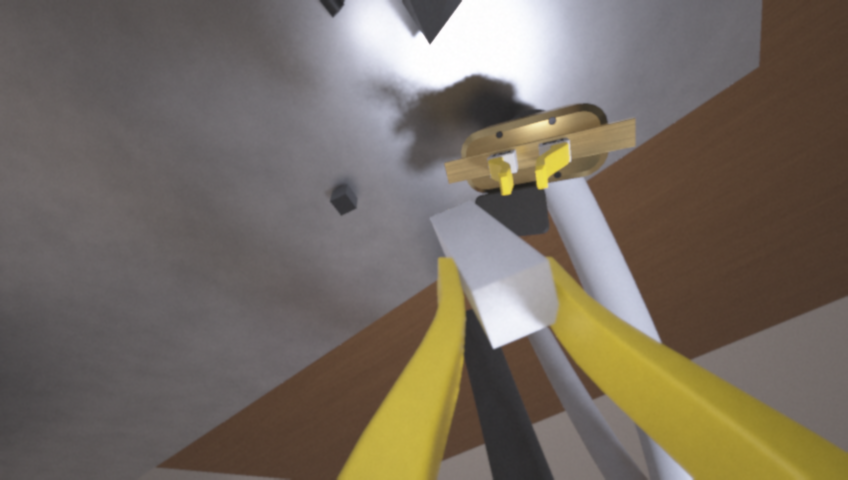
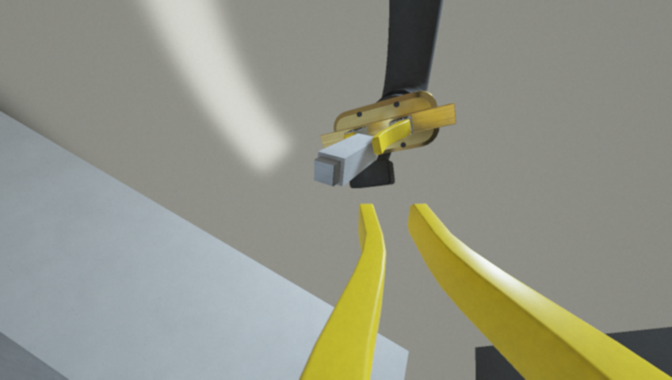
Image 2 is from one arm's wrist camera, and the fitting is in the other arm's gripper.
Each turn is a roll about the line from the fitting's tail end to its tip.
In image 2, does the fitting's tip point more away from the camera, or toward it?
Toward

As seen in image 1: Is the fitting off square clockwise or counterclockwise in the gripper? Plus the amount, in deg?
21 degrees counterclockwise

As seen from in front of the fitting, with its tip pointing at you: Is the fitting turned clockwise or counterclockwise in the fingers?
Clockwise

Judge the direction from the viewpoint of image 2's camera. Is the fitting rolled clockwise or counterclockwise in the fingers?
Clockwise

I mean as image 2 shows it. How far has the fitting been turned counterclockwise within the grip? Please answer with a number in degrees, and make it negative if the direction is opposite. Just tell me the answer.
-21
